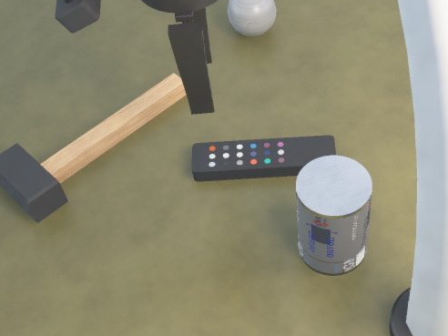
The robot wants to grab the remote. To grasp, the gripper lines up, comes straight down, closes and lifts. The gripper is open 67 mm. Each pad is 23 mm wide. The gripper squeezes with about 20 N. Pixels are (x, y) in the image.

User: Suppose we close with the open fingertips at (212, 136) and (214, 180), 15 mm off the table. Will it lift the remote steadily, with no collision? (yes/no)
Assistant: yes
